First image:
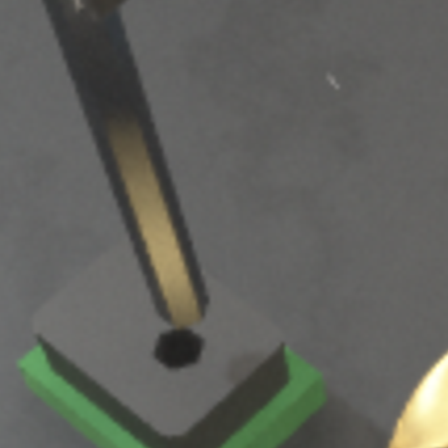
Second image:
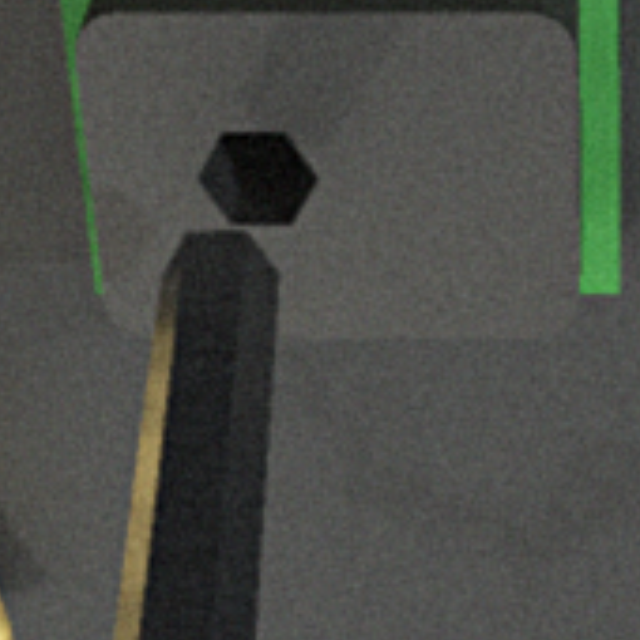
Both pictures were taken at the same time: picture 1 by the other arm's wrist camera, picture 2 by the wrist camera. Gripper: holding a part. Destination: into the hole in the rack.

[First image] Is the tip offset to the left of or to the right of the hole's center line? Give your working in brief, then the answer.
Tip at [184, 310], hole at [178, 348]
Gap along the axis ≈ 8.1 mm
Pushed straight in, it lands at [195, 346]
Its miss has a component of 16.4 px right
Scale that way ≈ 7.63 px/mm
Offset = 16.4 / 7.63 = 2.1 mm
So: right
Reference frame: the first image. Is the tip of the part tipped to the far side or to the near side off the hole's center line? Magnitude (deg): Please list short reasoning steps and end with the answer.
If it were straight, the part would be seen about 37° from end-on
It's seen about 40° from end-on
Its rear end leans 40 - 37 = 3° to the far side, so its tip points to the near side
So: near side, 3°
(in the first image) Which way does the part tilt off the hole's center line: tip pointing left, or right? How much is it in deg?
right, 2°
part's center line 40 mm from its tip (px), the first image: [103, 69]
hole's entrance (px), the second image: [257, 178]
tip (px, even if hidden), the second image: [220, 272]
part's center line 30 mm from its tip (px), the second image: [190, 578]
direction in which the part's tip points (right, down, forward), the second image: [-0.06, -0.59, 0.80]
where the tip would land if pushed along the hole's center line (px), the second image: [235, 203]
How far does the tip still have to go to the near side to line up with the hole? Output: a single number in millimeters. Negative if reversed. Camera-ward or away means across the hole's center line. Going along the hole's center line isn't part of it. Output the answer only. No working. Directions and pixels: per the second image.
2.0
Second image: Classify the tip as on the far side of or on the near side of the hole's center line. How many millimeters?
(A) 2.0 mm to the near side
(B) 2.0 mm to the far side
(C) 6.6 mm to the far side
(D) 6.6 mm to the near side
B
